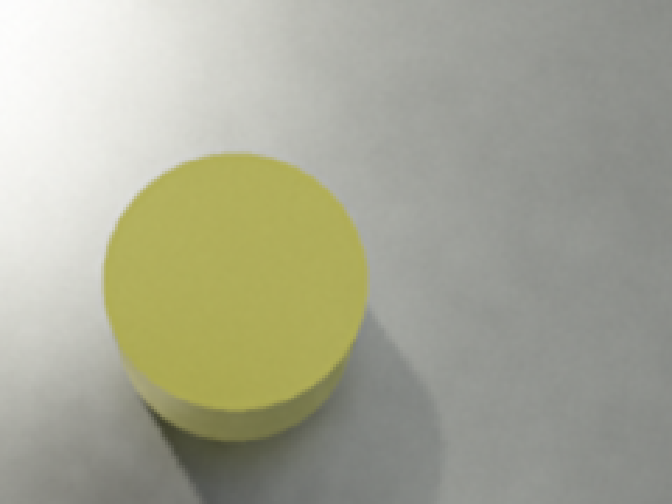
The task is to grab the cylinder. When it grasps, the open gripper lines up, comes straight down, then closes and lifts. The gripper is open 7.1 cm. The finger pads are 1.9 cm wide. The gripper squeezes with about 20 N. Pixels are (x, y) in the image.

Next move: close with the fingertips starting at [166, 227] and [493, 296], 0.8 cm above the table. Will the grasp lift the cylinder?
No
